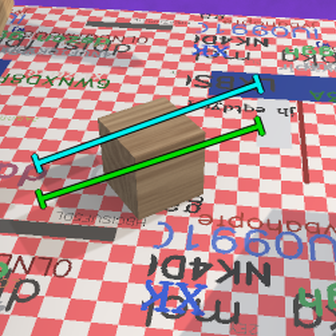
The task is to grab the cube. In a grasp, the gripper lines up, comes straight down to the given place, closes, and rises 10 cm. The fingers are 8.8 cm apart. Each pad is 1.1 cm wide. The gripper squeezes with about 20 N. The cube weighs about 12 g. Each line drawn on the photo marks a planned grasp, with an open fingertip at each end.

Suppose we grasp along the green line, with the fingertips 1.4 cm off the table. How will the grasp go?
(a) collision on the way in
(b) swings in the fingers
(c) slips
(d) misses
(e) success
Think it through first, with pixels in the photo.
Open fingertips: (40, 199) and (259, 126)
Way in: clear.
The fingers overlap it by 1.3 cm from their tips.
Width at the pads: 2.7 cm
Once gripped, the pads press on it head-on.
Weight: about 12 g
Center of mass: (151, 157), 0.3 cm horizontally from the middle of where it's gripped
The pads can hold that.
Answer: e
